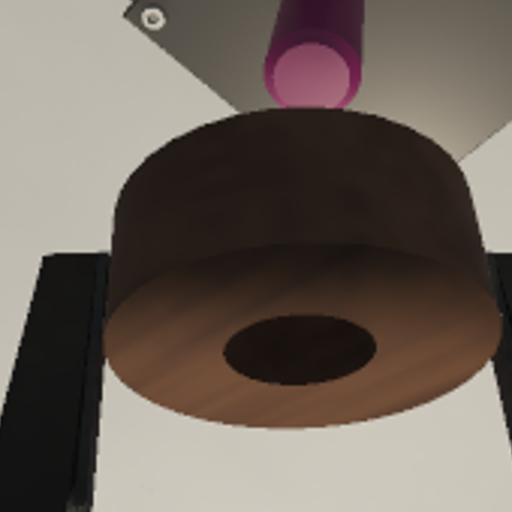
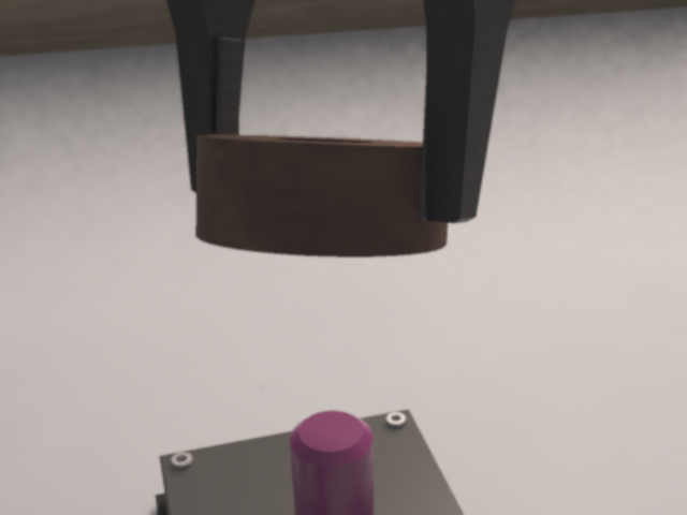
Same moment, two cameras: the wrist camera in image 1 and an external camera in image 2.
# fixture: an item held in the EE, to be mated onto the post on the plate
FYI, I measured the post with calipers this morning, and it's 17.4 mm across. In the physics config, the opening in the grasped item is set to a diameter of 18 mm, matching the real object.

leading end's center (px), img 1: (290, 226)
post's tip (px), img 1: (311, 79)
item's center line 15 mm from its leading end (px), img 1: (297, 328)
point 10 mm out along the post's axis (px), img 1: (307, 105)
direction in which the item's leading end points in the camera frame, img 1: [0.00, -0.78, 0.62]
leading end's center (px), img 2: (321, 239)
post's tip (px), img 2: (330, 430)
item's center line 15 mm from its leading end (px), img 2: (324, 157)
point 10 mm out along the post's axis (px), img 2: (329, 391)
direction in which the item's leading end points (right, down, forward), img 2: [-0.04, 0.99, 0.14]
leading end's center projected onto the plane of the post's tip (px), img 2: (329, 430)
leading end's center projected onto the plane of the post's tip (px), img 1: (312, 78)
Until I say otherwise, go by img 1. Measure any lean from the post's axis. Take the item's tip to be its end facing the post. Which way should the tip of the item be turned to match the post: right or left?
Right
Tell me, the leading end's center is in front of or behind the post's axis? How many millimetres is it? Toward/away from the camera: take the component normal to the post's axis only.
0 mm
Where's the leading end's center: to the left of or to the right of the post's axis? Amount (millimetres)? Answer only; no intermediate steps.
0 mm
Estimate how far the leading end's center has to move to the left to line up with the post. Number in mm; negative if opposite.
0
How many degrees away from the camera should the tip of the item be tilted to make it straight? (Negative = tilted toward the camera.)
19°
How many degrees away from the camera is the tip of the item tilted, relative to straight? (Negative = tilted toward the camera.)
-19°
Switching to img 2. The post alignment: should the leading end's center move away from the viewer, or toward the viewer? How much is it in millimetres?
0 mm
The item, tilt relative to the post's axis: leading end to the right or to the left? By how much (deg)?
left, 4°
